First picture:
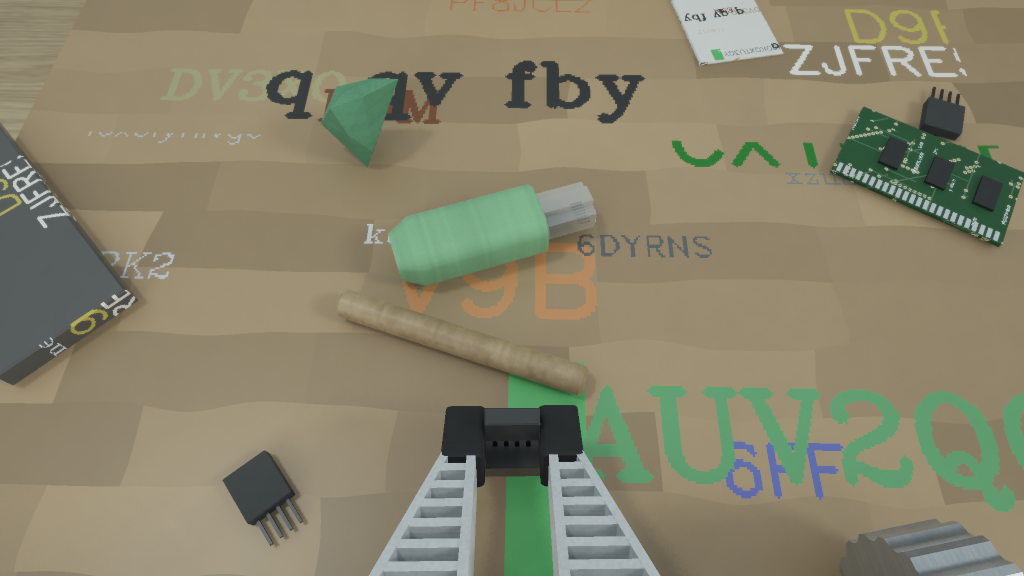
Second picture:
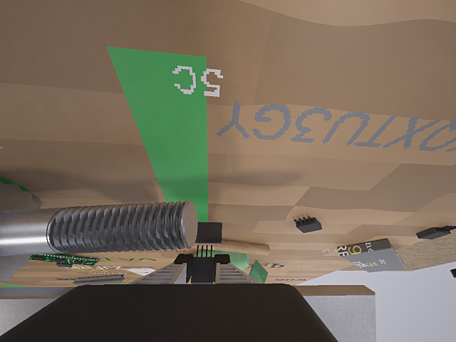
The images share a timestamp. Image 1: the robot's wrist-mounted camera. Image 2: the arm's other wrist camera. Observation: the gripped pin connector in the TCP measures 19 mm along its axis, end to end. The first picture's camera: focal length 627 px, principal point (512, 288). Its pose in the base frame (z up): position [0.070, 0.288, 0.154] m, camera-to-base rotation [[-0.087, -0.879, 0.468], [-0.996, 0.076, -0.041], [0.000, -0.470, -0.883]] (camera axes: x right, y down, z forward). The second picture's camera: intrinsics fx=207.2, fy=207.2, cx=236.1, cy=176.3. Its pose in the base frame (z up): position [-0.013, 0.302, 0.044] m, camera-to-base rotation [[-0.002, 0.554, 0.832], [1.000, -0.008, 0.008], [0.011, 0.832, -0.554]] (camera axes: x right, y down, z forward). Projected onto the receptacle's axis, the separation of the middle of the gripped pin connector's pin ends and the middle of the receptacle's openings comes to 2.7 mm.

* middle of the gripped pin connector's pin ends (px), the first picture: (511, 440)
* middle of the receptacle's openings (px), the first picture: (511, 444)
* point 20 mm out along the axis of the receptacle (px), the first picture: (511, 419)
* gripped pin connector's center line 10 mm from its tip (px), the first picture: (511, 428)
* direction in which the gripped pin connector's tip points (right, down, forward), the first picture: [-0.01, 0.47, 0.88]
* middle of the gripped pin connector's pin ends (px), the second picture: (204, 245)
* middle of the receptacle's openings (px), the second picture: (205, 240)
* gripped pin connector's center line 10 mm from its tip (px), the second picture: (203, 264)
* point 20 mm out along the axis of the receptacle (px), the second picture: (202, 279)
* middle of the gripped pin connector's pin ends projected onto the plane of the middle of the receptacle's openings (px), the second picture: (205, 240)
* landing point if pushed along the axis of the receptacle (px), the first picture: (511, 443)
